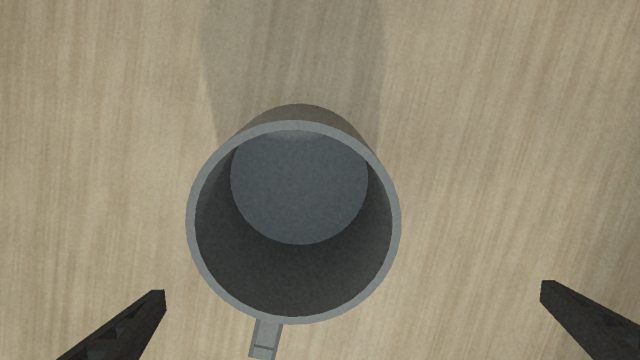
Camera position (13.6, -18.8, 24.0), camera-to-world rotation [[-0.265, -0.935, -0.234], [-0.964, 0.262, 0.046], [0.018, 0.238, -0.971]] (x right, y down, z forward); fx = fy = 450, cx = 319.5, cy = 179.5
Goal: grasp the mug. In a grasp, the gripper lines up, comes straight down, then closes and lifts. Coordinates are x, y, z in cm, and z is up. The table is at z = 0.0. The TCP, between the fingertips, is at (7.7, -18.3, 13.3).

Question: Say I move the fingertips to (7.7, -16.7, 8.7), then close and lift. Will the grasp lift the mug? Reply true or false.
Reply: false

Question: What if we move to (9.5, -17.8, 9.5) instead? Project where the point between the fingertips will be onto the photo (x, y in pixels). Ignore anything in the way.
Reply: (315, 201)

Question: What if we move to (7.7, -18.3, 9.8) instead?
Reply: (344, 246)

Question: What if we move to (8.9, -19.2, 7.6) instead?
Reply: (354, 189)

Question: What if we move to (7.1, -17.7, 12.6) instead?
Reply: (335, 307)

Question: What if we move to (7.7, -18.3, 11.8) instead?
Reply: (349, 271)

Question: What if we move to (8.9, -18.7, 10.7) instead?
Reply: (348, 221)
